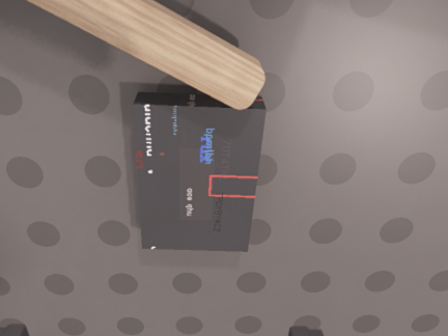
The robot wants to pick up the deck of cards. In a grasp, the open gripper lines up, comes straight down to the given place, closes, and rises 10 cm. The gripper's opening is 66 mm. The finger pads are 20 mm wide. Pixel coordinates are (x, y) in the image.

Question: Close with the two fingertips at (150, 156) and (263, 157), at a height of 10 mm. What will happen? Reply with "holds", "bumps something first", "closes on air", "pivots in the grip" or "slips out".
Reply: bumps something first
